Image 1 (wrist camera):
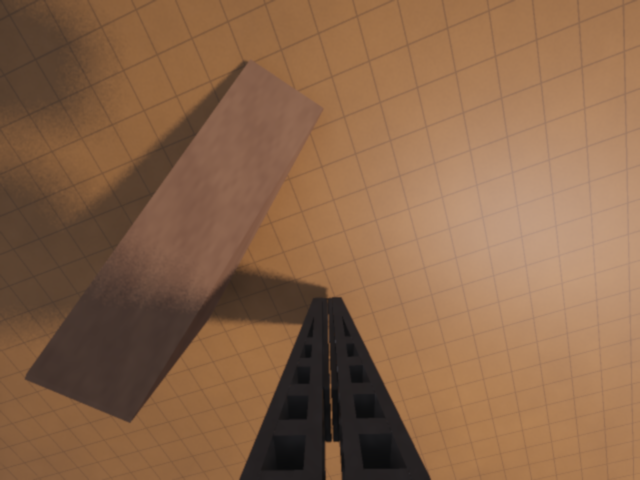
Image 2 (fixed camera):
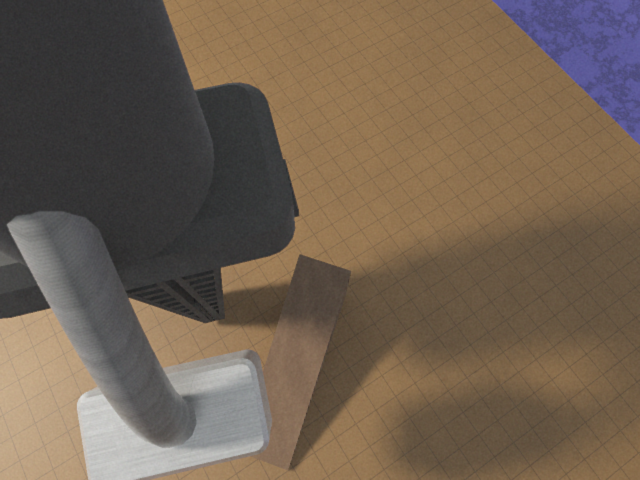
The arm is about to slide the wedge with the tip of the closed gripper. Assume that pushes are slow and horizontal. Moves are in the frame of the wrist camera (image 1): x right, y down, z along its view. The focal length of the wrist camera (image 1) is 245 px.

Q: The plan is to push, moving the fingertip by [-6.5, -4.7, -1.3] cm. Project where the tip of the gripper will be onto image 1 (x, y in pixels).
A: [140, 191]

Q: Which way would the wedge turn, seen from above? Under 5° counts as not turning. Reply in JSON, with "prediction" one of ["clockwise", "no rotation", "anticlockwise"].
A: {"prediction": "anticlockwise"}

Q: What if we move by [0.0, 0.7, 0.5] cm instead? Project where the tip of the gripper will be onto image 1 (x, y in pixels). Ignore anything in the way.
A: [327, 329]
